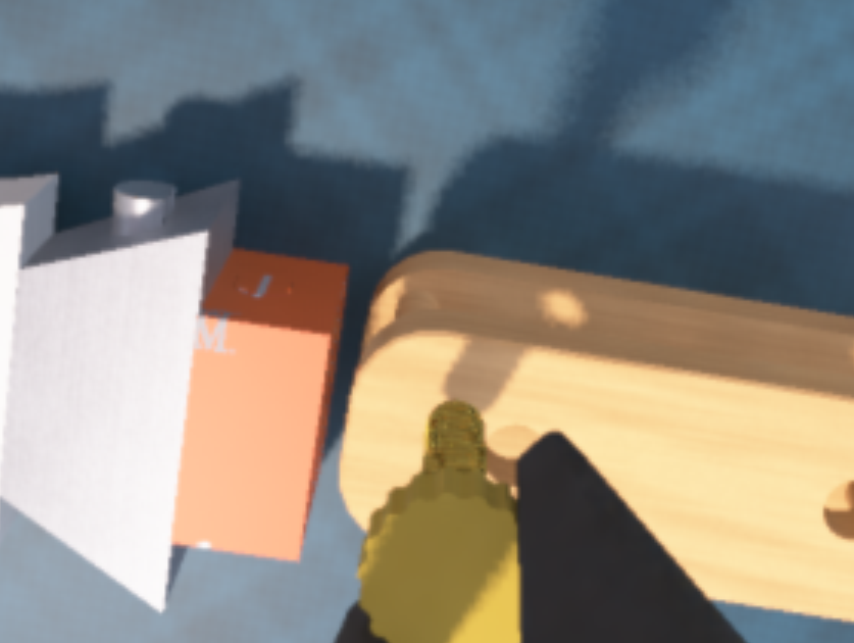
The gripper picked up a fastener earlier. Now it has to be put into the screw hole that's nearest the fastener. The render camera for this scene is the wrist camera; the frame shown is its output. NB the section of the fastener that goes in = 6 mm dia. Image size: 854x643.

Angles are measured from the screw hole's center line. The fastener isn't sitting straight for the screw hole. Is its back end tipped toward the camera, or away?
Toward

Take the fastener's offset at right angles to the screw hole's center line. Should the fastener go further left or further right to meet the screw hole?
right

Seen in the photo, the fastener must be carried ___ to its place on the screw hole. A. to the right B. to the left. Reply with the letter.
A

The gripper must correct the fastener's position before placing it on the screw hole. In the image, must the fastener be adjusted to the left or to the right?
To the right

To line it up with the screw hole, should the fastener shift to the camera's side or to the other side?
the other side

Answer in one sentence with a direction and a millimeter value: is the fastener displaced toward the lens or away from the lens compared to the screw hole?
It is displaced 5.0 mm toward the lens.

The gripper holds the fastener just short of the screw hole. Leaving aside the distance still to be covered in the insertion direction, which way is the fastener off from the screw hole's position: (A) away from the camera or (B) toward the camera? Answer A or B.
B
